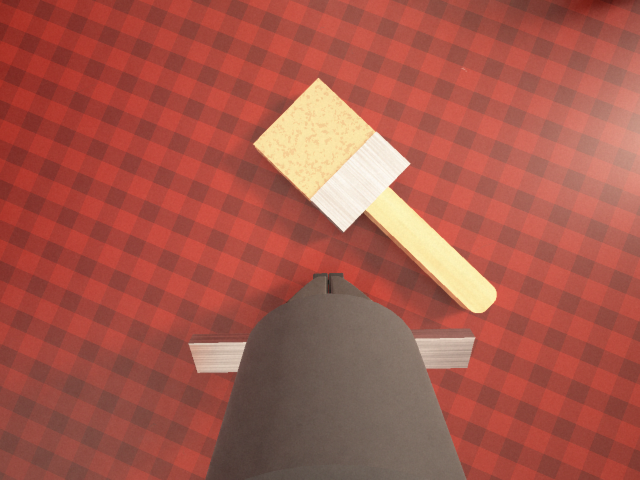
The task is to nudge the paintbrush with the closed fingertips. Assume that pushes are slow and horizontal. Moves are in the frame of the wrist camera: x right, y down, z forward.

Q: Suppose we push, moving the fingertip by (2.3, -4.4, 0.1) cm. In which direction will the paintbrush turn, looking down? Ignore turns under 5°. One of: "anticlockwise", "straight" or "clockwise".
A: straight

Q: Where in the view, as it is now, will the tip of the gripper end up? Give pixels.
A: (369, 200)
